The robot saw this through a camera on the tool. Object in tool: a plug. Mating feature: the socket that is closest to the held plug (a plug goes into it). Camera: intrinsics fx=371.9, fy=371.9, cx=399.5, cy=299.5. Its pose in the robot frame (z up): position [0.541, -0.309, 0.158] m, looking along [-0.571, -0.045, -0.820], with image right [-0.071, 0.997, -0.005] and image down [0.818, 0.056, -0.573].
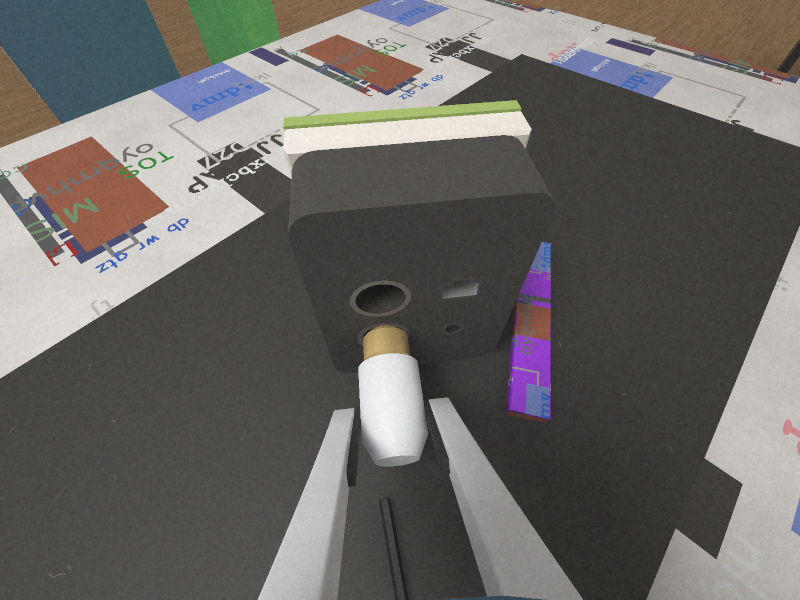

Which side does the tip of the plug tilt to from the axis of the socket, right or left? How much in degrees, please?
right, 1°
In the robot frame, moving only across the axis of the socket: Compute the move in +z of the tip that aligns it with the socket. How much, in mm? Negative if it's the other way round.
-6
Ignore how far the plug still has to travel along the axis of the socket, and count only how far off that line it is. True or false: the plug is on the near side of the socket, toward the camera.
True
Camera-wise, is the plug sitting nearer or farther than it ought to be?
nearer
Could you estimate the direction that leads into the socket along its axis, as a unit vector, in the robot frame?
[-0.98, -0.20, 0.00]
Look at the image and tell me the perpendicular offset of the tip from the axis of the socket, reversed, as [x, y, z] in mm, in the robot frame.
[0.1, -0.4, -6.1]
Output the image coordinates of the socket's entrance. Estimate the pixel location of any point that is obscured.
(383, 336)
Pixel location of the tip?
(384, 333)
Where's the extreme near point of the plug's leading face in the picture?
(383, 325)
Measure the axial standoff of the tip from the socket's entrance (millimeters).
2 mm
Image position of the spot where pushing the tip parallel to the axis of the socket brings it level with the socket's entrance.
(384, 328)
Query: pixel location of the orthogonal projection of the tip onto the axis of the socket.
(384, 341)
